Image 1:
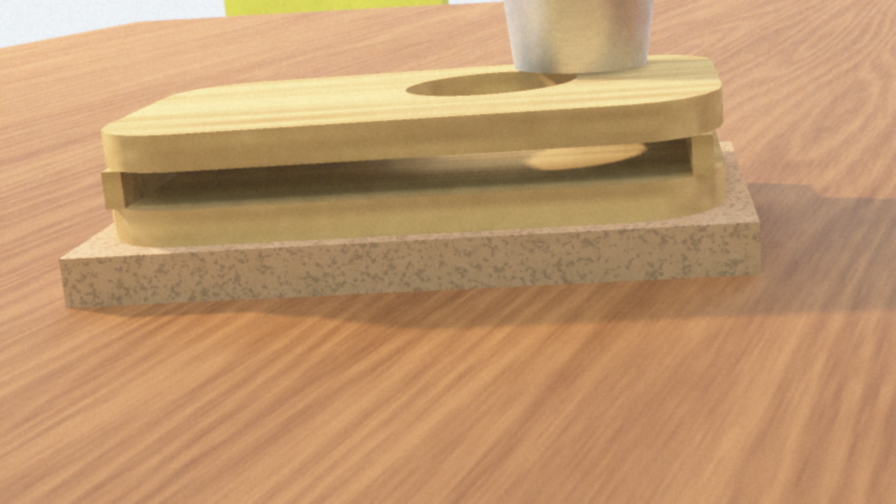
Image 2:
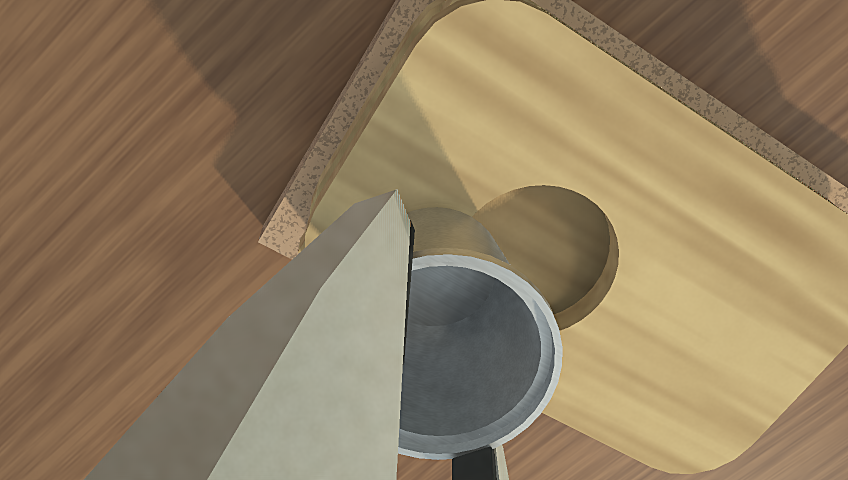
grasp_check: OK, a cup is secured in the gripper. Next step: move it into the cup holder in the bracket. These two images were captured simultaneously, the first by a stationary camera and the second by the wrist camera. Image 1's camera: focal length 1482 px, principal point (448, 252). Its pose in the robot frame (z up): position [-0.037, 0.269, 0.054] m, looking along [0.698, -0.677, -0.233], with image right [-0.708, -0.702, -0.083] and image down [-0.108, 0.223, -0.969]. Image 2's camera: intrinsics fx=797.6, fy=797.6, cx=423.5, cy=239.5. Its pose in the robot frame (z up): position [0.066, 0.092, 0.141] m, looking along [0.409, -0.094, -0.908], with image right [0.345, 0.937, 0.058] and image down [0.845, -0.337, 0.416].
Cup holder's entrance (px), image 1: (490, 83)
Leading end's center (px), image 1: (580, 64)
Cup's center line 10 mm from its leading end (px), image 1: (578, 4)
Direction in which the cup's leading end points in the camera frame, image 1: [0.05, 0.97, 0.24]
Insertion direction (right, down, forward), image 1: [0.08, 0.97, 0.23]
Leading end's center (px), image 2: (434, 269)
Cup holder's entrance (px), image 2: (535, 264)
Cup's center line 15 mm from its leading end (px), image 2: (438, 314)
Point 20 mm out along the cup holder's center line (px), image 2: (561, 326)
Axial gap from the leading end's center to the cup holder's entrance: 1 mm
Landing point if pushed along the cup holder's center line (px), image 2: (433, 267)
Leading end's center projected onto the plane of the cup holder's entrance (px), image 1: (580, 70)

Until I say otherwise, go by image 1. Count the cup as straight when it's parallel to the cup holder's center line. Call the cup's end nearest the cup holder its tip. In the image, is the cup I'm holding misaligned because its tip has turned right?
No

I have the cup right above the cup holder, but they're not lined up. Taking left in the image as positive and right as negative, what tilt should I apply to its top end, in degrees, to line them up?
2°

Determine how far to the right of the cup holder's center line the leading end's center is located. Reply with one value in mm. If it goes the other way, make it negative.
15

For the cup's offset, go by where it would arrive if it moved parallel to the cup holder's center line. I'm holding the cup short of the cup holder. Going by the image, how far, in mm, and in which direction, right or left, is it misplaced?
15 mm, right

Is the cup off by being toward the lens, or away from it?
Away from the lens, 8 mm.

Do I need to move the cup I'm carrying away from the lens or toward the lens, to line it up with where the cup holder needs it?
I need to move it toward the lens.

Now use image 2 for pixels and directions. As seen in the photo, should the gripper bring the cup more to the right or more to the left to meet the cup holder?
It should bring it more to the right.
